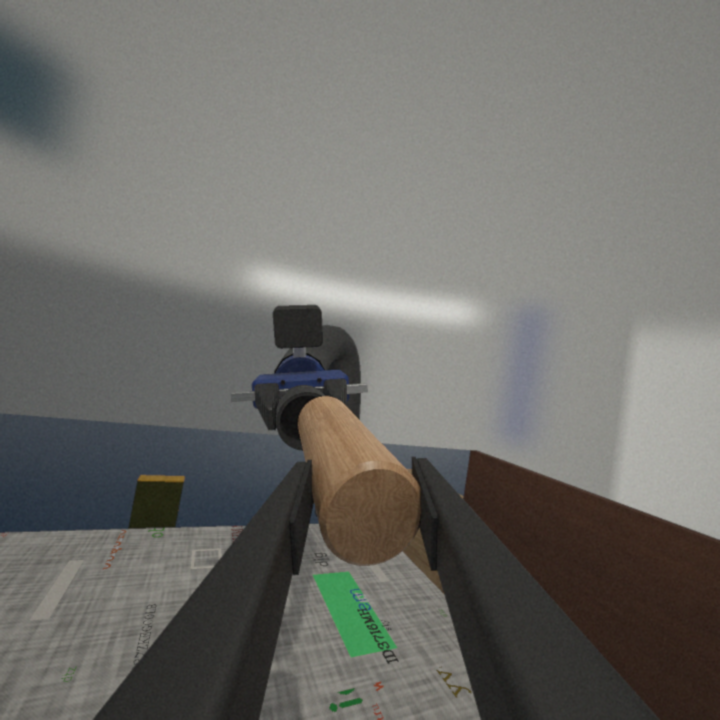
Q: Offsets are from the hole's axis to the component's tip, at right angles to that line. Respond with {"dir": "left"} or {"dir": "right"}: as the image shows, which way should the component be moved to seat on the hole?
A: {"dir": "left"}
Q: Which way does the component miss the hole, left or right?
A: right
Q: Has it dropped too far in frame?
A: No
